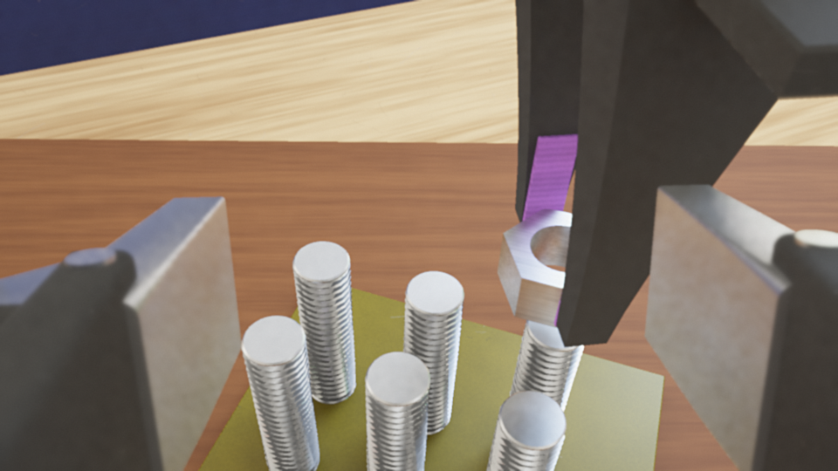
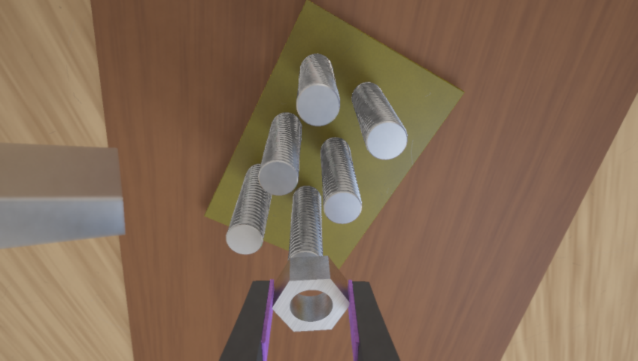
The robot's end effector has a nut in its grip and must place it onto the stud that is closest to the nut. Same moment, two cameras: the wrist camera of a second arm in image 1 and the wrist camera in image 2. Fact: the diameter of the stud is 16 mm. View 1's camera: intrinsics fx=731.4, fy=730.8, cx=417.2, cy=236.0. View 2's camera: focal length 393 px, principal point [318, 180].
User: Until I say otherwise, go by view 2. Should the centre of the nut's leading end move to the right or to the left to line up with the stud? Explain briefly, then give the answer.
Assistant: Leading end at [310, 281], stud at [305, 265]
Gap along the axis ≈ 12.0 mm
Pushed straight on, it lands at [310, 262]
Its miss has a component of 5.0 px to the right
Scale that way ≈ 2.3 px/mm
Offset = 5.0 / 2.3 = 2.2 mm
Final answer: Left

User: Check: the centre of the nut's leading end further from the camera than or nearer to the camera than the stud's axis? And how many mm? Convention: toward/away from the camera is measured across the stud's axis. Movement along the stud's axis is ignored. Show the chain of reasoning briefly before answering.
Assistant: View 2: leading end at [310, 281], stud at [305, 265]
View 1: leading end at [555, 288], stud at [556, 325]
Let g be the gap along the axis, d the offset away from view 2's camera, and s the offset to the right in view 2
s ≈ 2.2 mm
In view 2 it looks 6.3 mm out along the axis: 0.64 g + 0.77 d - 0.01 s = 6.3
In view 1 it looks -2.6 mm across the axis (right is positive): 0.89 d - 0.46 s = -2.6
Solving: g = 12.0 mm, d = -1.8 mm
Final answer: Nearer, 1.8 mm

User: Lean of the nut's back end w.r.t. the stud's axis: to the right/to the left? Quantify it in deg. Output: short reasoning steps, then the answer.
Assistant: Leading end at [310, 281]
10 mm back along its center line: [311, 299]
If it were straight, that would be at [310, 299]
The difference has a component of 0.8 px to the right
At about 2.61 px/mm, that's 0.8 / 2.61 = 0.3 mm
Its back end leans asin(0.3 / 10) = 2° that way, so its leading end points to the left
Final answer: Right, 2 degrees

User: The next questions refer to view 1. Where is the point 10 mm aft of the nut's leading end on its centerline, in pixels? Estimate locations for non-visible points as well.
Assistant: [562, 259]

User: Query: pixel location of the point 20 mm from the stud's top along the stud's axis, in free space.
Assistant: [571, 272]

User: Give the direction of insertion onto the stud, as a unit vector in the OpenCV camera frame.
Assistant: [-0.03, 0.72, 0.70]

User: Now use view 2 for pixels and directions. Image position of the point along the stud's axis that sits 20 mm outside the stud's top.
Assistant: [304, 298]

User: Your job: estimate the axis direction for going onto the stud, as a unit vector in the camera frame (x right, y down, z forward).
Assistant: [-0.02, -0.46, 0.89]

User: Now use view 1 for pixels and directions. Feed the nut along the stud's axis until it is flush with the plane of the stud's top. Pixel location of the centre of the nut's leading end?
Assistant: [547, 319]

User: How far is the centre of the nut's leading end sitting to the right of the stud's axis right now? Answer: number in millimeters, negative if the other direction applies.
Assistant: -2.6

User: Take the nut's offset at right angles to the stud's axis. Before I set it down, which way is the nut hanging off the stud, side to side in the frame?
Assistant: Left
